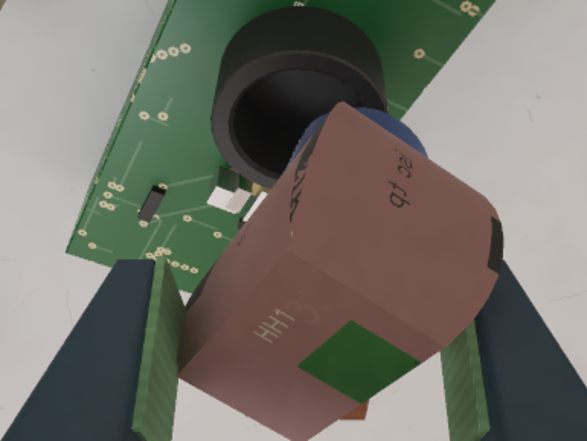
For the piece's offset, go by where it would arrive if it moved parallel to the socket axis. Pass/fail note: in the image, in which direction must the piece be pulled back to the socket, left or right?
Left
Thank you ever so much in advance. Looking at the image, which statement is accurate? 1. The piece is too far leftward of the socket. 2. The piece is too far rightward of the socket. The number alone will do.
2
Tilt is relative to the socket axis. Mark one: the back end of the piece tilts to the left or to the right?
left
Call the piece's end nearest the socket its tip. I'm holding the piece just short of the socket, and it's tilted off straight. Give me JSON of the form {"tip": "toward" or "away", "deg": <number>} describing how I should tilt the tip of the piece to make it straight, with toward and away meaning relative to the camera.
{"tip": "toward", "deg": 4}
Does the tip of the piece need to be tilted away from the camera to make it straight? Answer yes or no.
no
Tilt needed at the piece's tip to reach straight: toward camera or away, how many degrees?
Toward, 4°
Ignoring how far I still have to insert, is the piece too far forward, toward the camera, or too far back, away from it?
It's too far back.
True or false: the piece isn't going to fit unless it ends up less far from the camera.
True
